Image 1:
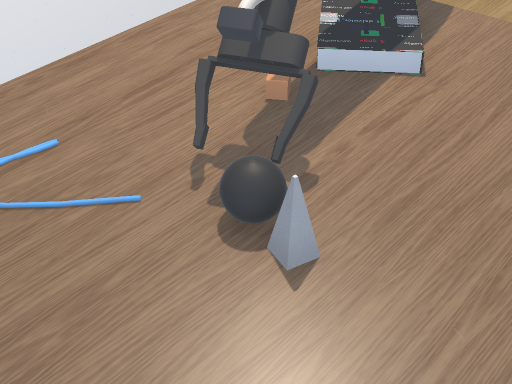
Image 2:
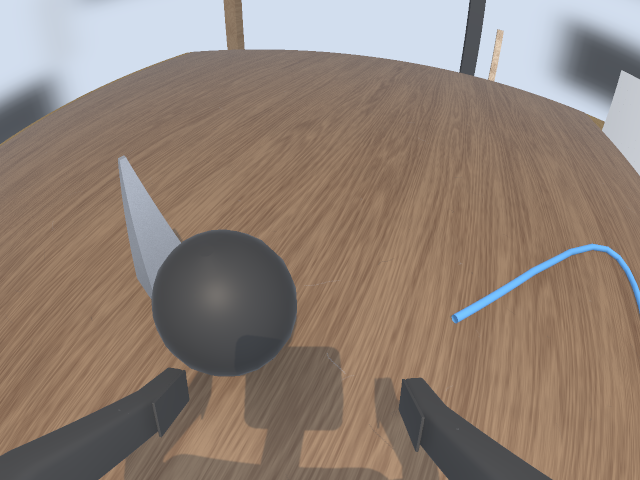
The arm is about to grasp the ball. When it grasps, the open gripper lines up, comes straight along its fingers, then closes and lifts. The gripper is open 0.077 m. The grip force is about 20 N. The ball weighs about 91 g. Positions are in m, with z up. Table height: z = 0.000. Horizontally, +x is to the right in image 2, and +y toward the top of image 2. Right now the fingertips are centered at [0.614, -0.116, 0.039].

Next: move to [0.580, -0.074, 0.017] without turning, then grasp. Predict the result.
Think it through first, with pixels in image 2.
Open fingertips: [159, 319] and [307, 329]
Their height above the table: 0.017 m
Way in: clear.
The fingers overlap it by 0.041 m from their tips.
Width at the pads: 0.063 m
Once gripped, the pads press on it about 15° from head-on.
Weight: about 91 g
Center of mass: [224, 303]
The pads can hold that.
Answer: It's held firmly, and lifts cleanly.
